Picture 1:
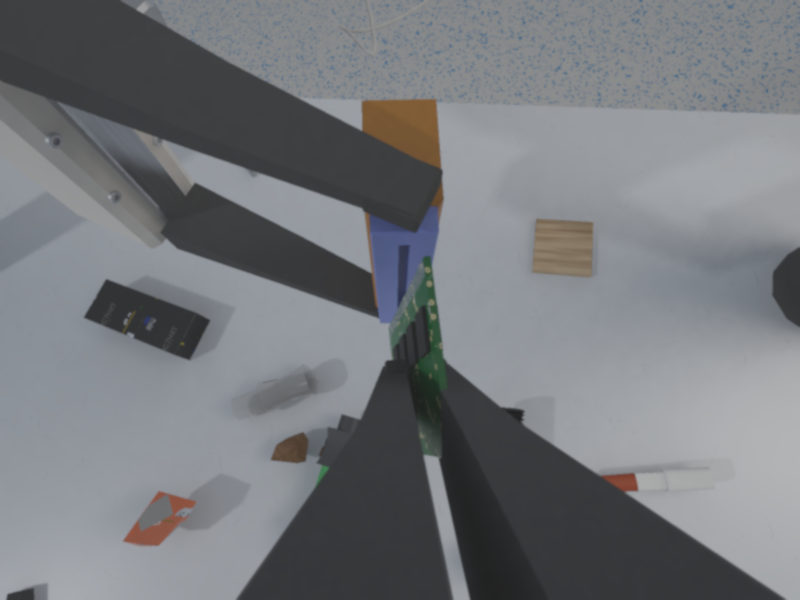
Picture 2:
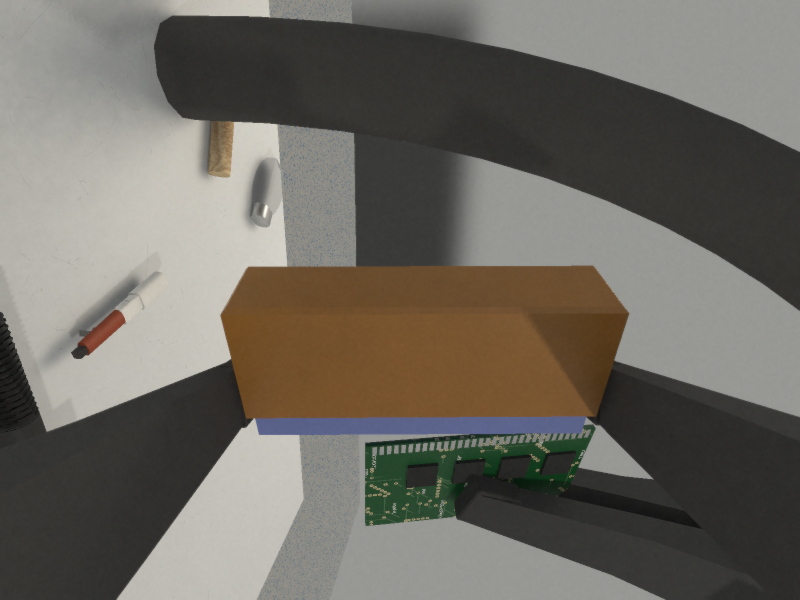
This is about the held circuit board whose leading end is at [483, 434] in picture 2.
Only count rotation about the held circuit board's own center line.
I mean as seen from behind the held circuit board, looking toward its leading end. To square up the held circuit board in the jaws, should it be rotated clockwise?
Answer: no
